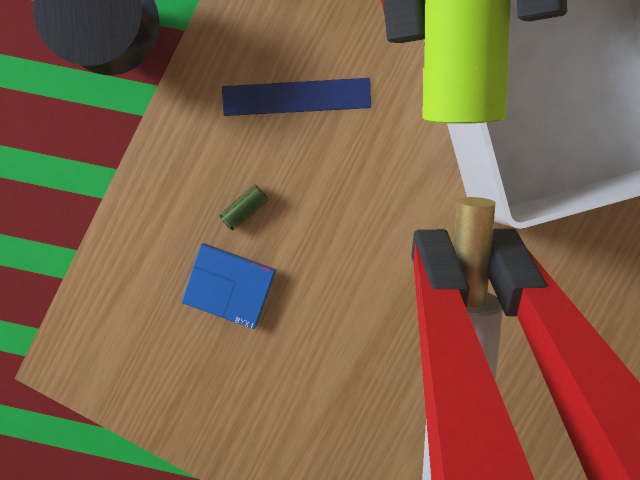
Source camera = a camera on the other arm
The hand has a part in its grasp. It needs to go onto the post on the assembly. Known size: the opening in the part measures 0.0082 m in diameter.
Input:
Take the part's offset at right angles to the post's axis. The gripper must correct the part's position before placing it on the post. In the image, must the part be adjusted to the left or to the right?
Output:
To the right

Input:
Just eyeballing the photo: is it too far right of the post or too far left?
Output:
It's too far left.

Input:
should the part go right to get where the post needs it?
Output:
yes

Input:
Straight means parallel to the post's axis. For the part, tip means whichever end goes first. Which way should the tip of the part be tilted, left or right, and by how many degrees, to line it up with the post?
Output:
Left, 2 degrees
